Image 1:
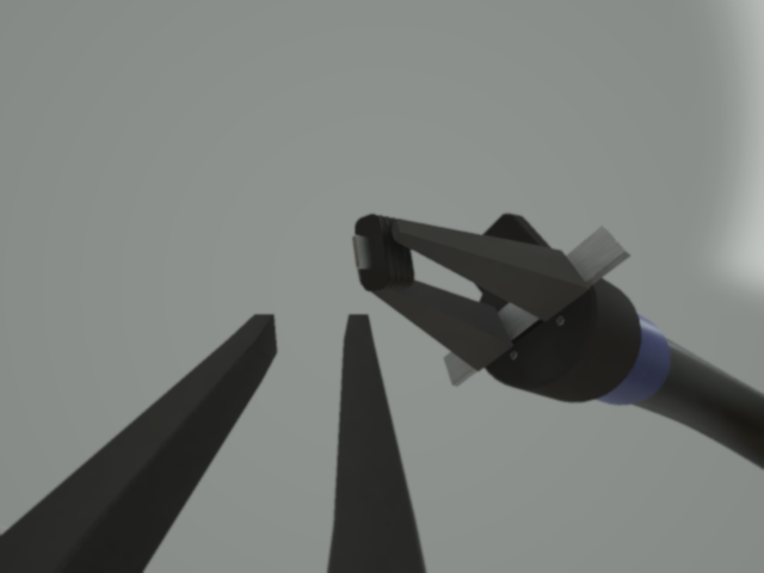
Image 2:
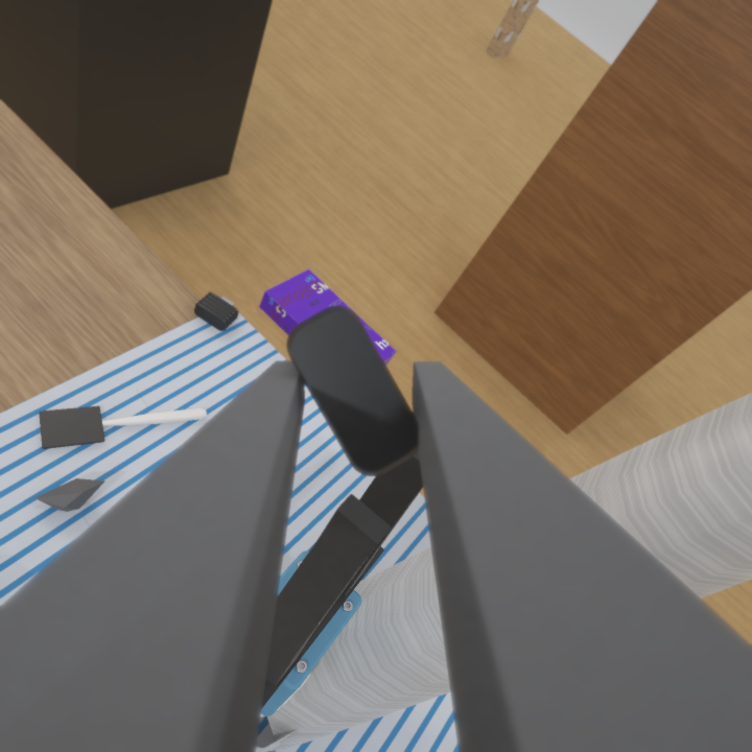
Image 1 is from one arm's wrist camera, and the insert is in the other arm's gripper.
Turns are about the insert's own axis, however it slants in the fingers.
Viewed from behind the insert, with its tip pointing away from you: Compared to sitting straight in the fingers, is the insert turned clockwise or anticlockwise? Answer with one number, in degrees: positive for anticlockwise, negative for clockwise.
30

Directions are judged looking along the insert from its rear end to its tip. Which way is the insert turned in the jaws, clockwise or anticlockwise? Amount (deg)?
30° anticlockwise

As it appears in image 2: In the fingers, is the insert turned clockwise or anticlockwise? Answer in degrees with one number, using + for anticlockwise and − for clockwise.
30

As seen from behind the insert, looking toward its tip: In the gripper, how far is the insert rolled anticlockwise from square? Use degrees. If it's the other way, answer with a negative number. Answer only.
30
